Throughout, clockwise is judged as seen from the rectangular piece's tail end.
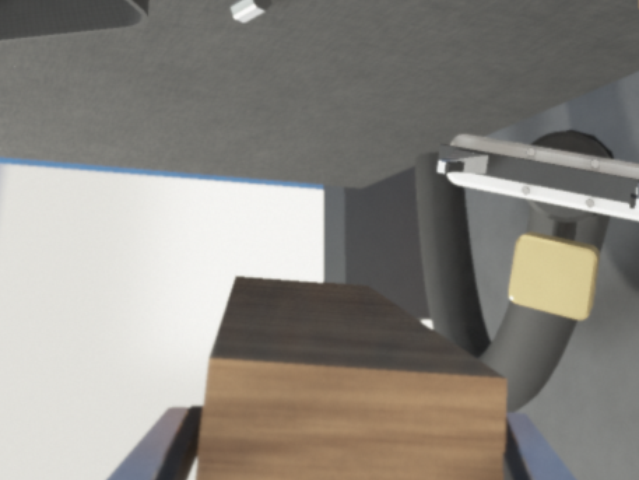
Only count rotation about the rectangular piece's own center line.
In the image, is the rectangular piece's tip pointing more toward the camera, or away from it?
away

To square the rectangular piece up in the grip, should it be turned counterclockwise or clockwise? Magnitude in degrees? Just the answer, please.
counterclockwise, 4°
